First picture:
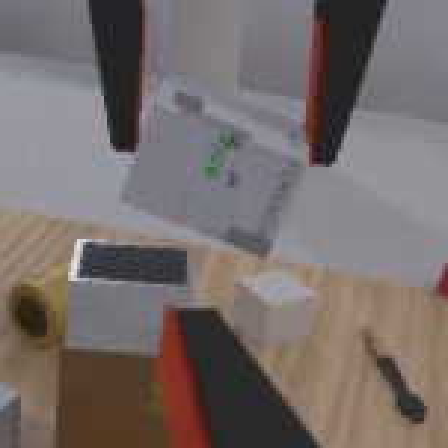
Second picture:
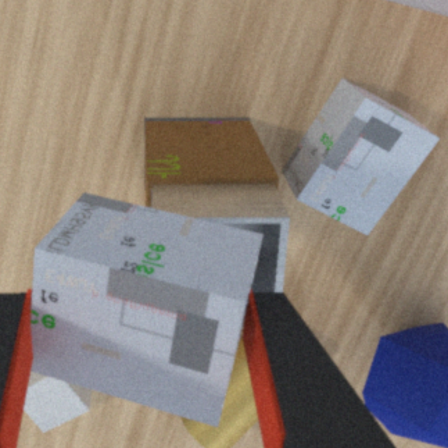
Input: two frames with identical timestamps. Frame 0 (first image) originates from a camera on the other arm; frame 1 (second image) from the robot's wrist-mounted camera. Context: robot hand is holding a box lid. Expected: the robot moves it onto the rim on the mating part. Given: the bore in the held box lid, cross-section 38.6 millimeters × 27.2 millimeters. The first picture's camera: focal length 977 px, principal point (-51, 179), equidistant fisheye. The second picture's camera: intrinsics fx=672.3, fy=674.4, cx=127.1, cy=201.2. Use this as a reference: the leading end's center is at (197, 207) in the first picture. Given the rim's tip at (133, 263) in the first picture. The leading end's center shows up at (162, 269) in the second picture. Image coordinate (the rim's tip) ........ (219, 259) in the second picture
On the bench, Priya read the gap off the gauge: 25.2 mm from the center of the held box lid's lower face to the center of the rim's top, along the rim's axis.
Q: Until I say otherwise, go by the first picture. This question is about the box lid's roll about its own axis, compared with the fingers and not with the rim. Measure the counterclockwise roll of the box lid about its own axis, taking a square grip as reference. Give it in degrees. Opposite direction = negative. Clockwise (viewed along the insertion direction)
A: -7
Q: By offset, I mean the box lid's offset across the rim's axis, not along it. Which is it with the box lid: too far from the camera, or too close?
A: Too close to the camera, 10.8 mm.
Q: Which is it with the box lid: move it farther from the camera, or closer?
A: Move it farther from the camera, 10.8 mm.
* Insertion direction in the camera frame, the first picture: [0.02, 0.91, 0.41]
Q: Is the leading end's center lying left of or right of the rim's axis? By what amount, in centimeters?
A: Right, 1.73 cm
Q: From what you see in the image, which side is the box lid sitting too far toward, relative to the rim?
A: The right
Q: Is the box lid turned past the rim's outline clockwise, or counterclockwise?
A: clockwise
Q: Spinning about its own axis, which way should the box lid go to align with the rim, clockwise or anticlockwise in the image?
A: It should go anticlockwise.
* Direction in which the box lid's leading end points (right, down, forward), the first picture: [-0.25, 0.86, 0.45]
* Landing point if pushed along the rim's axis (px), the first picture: (189, 286)
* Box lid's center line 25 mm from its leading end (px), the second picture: (133, 328)
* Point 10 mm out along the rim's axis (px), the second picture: (223, 277)
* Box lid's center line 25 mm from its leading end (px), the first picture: (229, 128)
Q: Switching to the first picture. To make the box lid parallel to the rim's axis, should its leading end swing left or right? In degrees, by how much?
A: Right, 16 deg
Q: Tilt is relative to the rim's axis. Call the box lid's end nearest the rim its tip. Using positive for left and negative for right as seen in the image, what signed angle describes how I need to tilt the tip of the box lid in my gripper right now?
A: -16°
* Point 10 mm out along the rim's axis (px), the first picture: (136, 233)
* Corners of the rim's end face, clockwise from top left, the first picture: (77, 238), (194, 247), (195, 289), (68, 279)
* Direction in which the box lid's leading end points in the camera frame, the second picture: [0.29, -0.40, 0.87]
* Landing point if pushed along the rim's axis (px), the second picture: (159, 223)
